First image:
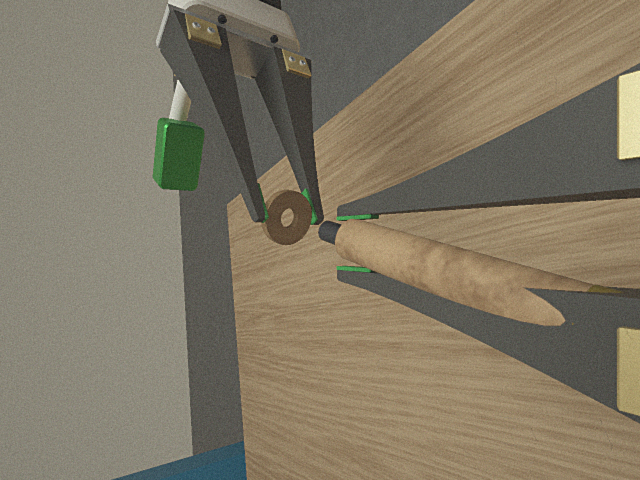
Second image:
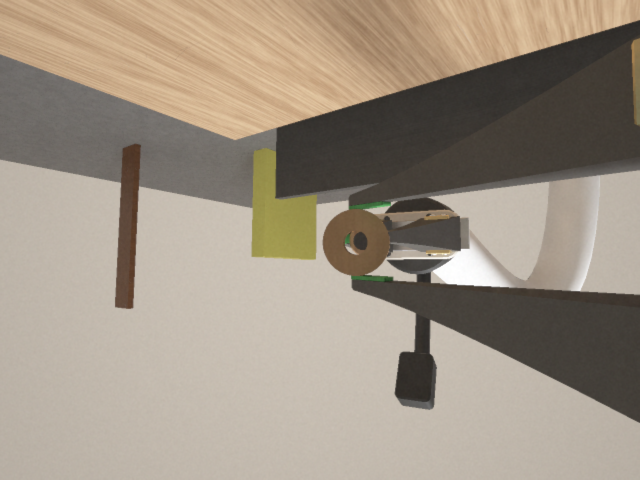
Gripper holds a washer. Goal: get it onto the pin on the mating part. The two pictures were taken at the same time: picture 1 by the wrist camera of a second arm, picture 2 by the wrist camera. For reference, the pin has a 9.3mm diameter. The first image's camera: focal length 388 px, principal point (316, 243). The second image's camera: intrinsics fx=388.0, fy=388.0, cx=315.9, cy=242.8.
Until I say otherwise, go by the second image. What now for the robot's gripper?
It's lined up and straight, so slide it straight on.
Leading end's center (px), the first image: (289, 218)
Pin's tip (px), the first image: (326, 230)
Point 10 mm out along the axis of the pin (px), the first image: (312, 226)
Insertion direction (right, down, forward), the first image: [0.61, 0.24, -0.76]
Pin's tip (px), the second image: (362, 240)
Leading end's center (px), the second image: (356, 242)
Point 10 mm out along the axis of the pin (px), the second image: (360, 241)
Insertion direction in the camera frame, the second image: [0.20, -0.02, 0.98]
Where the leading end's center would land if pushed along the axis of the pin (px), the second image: (362, 241)
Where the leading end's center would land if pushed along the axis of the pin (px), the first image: (326, 230)
